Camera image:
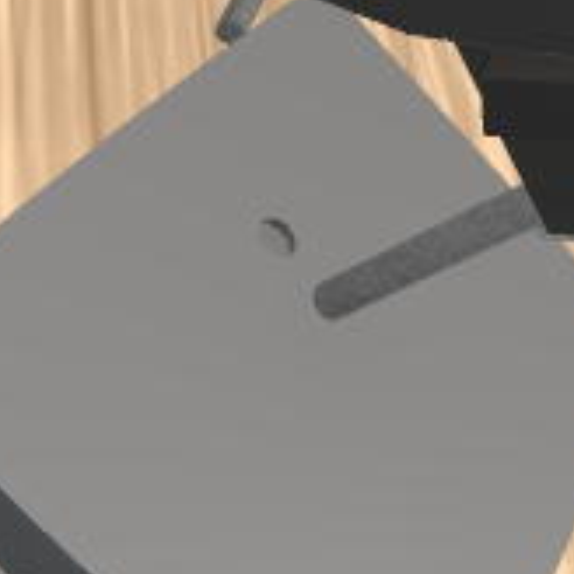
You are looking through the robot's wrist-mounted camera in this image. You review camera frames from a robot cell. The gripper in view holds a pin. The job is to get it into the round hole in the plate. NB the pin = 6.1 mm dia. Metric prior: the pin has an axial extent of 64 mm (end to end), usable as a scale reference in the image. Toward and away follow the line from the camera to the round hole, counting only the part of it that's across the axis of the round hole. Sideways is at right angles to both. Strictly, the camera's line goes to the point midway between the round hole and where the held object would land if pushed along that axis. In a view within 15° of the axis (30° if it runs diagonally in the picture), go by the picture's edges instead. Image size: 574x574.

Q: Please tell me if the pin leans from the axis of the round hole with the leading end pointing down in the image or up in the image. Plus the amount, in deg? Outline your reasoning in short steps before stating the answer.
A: Leading end at (328,301)
30 mm back along its center line: (472,232)
If it were straight, that would be at (454,203)
The difference has a component of 33.8 px down in the image
At about 7.29 px/mm, that's 33.8 / 7.29 = 4.6 mm
Its tail end leans asin(4.6 / 30) = 9° that way, so its leading end points up in the image
Final answer: 9° up

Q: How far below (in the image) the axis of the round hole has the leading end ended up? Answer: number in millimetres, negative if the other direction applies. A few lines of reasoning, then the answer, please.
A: Leading end at (328,301), round hole at (277,237)
Gap along the axis ≈ 0.6 mm
Pushed straight in, it lands at (326,303)
Its miss has a component of 82.2 px down in the image
Scale that way ≈ 6.54 px/mm
Offset = 82.2 / 6.54 = 12.6 mm
Final answer: 12.6
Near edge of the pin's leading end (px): (318,311)
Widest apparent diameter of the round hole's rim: 44 px
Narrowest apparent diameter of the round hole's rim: 30 px
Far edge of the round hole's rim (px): (289,228)
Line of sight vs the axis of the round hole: 47°
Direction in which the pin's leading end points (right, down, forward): [-0.77, 0.28, 0.57]
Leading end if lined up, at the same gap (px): (279,235)
